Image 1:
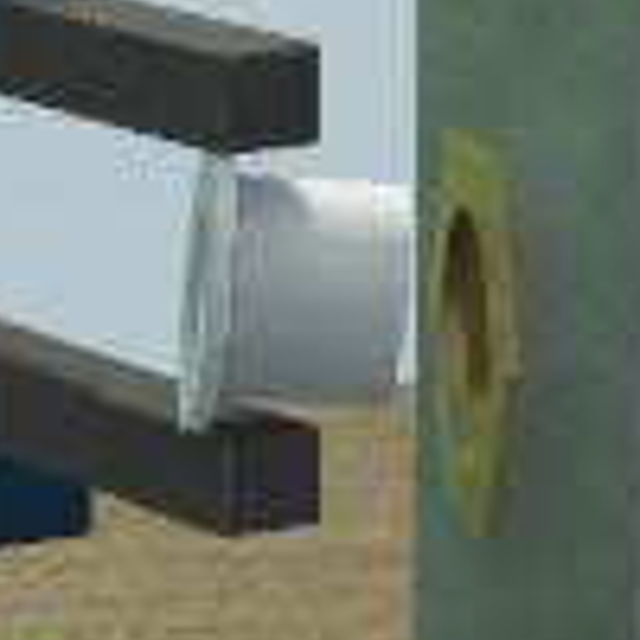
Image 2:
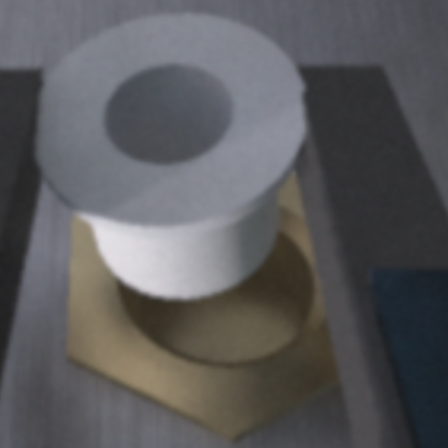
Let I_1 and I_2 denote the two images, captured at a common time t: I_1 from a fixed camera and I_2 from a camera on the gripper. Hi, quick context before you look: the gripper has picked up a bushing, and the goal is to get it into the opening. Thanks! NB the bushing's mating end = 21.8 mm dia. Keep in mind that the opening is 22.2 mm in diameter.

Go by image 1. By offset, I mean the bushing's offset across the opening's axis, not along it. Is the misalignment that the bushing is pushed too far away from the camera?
No
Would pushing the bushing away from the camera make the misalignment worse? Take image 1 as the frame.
No
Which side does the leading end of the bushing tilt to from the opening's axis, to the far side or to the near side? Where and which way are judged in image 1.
Near side
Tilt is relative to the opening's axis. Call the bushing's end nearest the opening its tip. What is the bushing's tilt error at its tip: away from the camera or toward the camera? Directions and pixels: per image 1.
The tip is off by 2° toward the camera.
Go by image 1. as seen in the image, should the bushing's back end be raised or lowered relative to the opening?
it should be lowered.
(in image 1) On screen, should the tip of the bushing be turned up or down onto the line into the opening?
up
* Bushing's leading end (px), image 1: (394, 297)
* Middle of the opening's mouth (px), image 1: (464, 334)
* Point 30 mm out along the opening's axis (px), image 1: (163, 347)
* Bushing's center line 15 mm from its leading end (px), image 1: (242, 286)
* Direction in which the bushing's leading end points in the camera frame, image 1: [1.00, 0.08, 0.00]
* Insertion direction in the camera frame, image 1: [1.00, -0.05, 0.02]
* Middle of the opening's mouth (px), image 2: (224, 274)
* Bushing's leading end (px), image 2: (186, 218)
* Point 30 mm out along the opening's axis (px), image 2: (232, 101)
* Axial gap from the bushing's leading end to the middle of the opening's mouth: 8 mm
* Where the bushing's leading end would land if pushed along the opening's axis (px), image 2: (186, 256)
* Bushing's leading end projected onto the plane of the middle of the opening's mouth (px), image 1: (470, 294)
